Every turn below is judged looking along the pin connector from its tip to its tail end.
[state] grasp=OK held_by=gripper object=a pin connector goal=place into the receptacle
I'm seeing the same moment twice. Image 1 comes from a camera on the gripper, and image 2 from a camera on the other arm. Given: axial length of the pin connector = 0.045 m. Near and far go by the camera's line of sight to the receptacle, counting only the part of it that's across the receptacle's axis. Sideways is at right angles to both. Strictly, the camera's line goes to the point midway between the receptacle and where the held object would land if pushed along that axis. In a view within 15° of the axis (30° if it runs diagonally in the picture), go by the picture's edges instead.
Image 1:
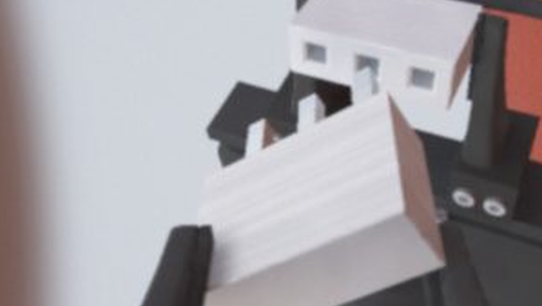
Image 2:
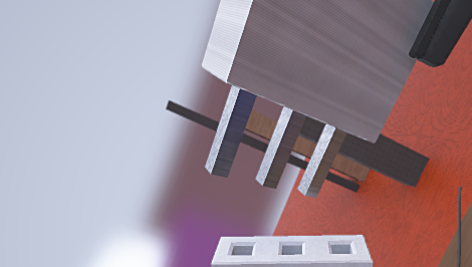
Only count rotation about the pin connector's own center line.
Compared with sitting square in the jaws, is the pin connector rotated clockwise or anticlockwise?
clockwise
